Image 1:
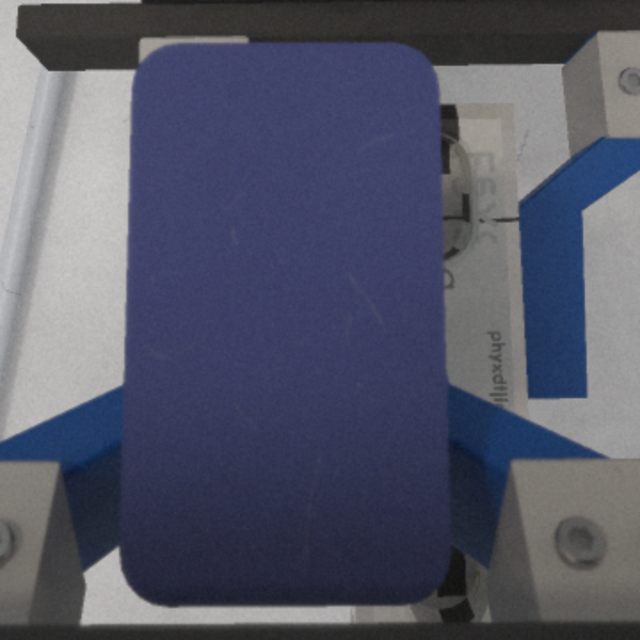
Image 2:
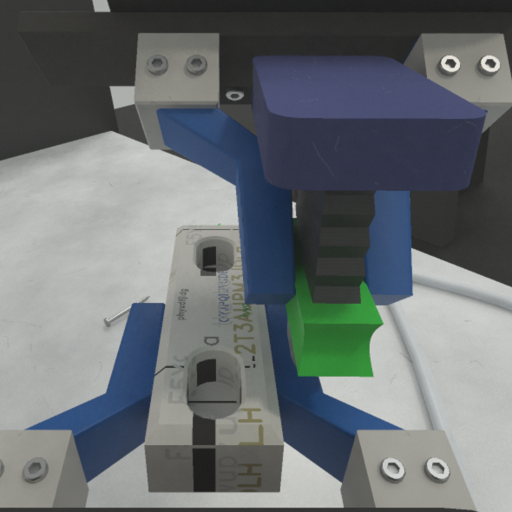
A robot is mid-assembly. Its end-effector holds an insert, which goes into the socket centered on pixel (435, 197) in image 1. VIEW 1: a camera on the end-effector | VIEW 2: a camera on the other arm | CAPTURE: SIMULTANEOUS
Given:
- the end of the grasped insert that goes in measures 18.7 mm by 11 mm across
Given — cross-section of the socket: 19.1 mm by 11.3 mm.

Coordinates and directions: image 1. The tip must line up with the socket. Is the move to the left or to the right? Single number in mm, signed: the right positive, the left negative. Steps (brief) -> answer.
Tip at (287, 259), socket at (435, 197)
Gap along the axis ≈ 1.1 mm
Pushed straight in, it lands at (287, 258)
Its miss has a component of 147.9 px to the left
Scale that way ≈ 6.82 px/mm
Offset = 147.9 / 6.82 = 21.7 mm
Answer: 21.7

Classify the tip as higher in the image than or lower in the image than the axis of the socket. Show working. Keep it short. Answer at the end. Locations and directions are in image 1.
Tip at (287, 259), socket at (435, 197)
Gap along the axis ≈ 1.1 mm
Pushed straight in, it lands at (287, 258)
Its miss has a component of 61.1 px toward the bottom of the picture
Scale that way ≈ 6.98 px/mm
Offset = 61.1 / 6.98 = 8.8 mm
Answer: lower

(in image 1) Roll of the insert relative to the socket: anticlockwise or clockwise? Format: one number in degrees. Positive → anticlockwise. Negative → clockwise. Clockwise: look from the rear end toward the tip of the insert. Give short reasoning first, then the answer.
Across its tip, its midline runs from (251, 259) to (323, 259)
Matched to the socket, that would run from (251, 259) to (323, 258)
So it's rolled about 1° clockwise
Answer: -1

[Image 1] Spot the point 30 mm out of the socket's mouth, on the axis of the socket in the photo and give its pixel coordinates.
(470, 202)

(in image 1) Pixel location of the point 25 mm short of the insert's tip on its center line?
(287, 276)

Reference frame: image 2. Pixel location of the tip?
(313, 346)

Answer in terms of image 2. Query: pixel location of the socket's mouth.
(214, 378)

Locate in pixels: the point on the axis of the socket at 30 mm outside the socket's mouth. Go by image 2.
(213, 253)

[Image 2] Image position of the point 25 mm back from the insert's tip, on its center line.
(324, 248)

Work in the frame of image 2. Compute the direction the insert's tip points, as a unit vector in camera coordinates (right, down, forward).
[0.00, 0.89, 0.45]

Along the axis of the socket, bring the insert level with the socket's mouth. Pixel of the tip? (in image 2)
(313, 350)
